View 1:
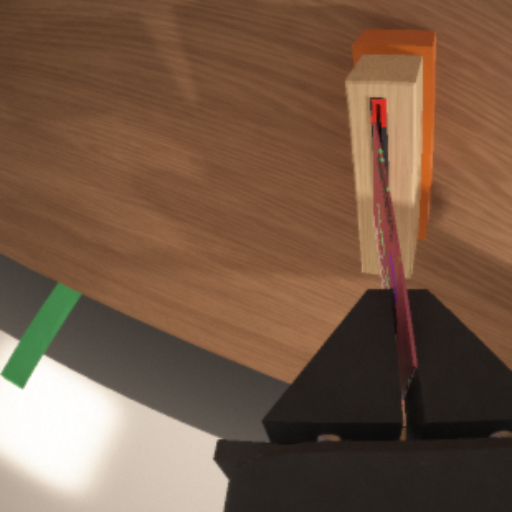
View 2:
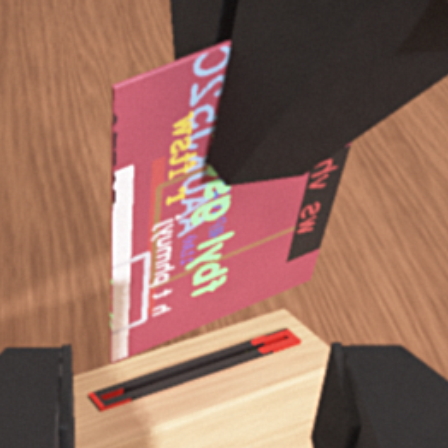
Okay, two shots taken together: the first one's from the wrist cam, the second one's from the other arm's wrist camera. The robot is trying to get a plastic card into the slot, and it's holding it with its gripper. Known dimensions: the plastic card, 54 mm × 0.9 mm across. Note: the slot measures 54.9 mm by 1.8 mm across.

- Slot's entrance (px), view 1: (380, 163)
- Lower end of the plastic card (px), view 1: (374, 175)
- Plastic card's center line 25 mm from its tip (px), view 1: (382, 225)
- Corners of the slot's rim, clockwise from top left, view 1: (375, 105), (380, 105), (384, 213), (380, 213)
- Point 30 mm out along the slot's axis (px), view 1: (367, 206)
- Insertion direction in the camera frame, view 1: [0.26, -0.78, 0.57]
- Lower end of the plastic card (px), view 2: (211, 320)
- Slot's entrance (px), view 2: (198, 366)
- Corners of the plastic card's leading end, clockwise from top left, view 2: (115, 359), (303, 279), (305, 282), (117, 362)
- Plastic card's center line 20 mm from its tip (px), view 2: (220, 270)
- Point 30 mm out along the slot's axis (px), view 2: (212, 264)
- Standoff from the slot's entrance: 13.1 mm
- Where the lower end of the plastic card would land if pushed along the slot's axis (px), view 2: (205, 362)
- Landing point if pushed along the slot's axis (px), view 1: (380, 158)

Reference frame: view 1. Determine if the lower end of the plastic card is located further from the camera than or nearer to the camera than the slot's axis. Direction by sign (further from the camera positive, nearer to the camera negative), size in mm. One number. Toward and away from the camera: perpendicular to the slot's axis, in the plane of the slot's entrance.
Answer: -2.2

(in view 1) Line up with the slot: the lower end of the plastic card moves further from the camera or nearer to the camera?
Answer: Further

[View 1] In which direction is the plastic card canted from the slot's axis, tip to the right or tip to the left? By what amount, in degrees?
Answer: 18.7° left

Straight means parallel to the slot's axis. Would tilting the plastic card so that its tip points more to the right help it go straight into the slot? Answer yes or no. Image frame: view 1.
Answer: yes

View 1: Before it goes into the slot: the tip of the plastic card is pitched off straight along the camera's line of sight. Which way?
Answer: Toward the lens

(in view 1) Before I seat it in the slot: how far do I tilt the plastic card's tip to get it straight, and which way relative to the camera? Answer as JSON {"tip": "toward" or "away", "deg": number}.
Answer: {"tip": "away", "deg": 7.4}

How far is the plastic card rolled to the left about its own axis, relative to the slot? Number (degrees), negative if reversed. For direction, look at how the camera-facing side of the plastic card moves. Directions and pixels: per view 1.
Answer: -2.9

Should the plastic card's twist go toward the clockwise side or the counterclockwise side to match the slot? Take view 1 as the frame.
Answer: counterclockwise

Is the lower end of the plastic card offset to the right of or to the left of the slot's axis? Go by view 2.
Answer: Right
